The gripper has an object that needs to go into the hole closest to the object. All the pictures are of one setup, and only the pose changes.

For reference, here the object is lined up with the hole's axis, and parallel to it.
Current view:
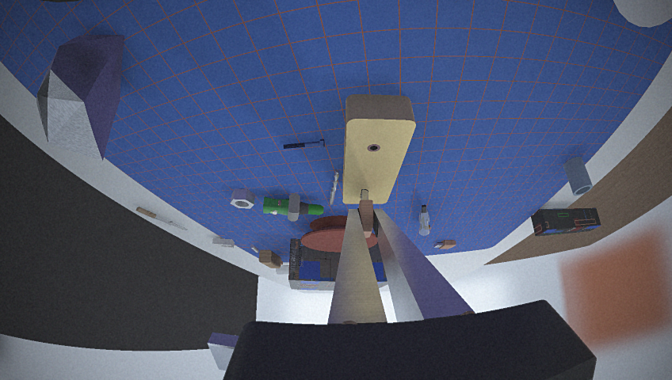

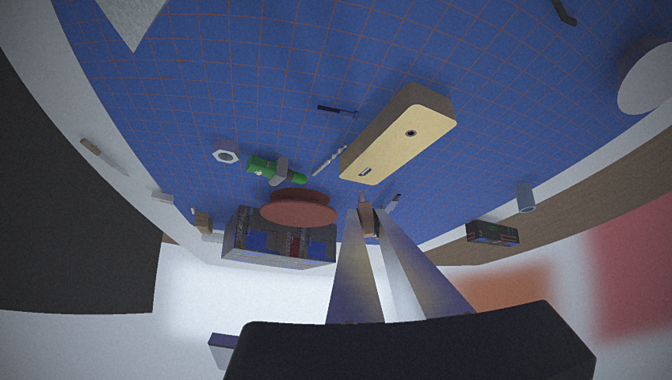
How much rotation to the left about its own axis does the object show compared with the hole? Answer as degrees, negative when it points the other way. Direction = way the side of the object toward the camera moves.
24
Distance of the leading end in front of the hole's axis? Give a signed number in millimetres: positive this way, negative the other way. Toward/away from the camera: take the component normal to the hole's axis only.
3.4
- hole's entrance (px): (365, 172)

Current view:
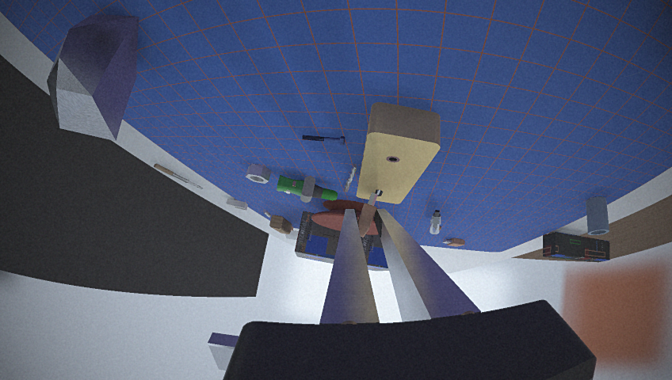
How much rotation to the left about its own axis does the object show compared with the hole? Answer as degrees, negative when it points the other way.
0
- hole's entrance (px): (378, 193)

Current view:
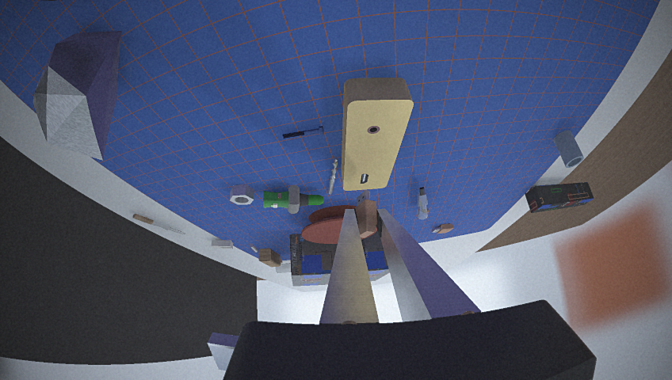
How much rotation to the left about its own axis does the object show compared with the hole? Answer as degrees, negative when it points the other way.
-23
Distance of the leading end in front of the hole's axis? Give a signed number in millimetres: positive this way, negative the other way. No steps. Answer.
-2.1
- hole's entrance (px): (364, 178)

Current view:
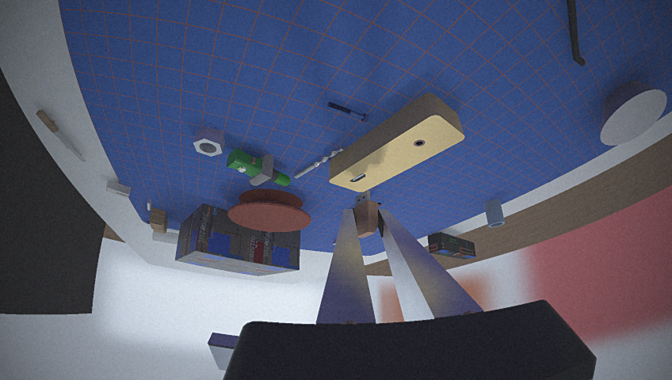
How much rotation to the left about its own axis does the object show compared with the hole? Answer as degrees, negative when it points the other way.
5
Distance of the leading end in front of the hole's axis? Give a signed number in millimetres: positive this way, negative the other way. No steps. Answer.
-2.9
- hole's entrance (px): (358, 178)

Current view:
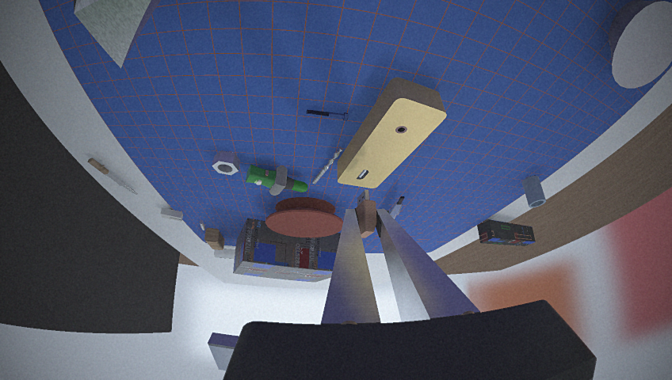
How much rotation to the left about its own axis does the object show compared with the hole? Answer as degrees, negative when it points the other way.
0
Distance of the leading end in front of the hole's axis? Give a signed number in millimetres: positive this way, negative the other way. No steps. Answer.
0.2
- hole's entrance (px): (362, 174)

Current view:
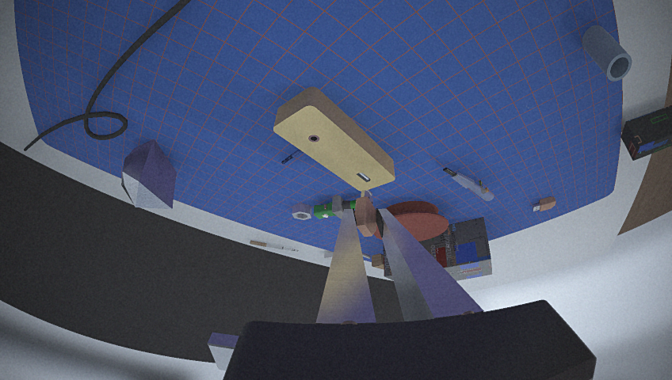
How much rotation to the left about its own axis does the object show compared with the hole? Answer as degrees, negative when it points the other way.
-10
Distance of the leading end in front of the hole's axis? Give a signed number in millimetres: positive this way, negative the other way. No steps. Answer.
0.4
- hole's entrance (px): (364, 177)

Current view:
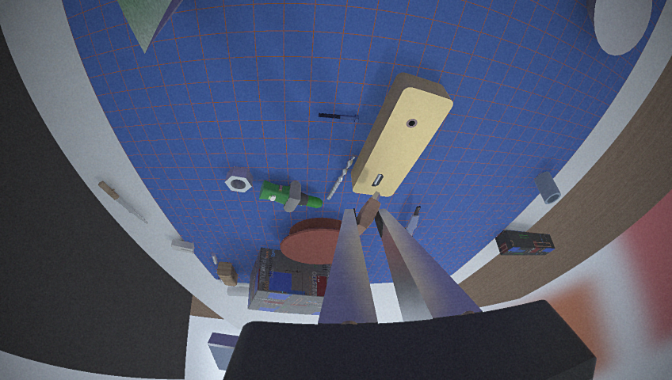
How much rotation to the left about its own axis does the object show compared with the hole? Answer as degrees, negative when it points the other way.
-2
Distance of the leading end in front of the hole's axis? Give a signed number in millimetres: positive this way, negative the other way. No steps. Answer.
-3.6
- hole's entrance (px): (377, 180)
